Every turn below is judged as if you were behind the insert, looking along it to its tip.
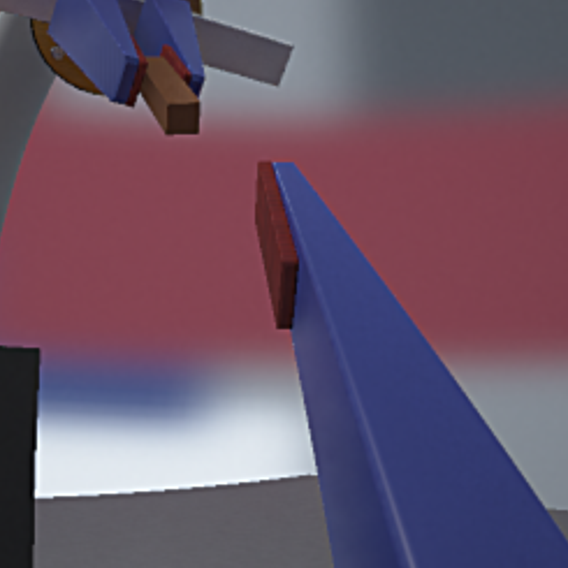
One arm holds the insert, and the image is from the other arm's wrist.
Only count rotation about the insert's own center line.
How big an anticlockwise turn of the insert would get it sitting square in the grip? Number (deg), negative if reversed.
+16
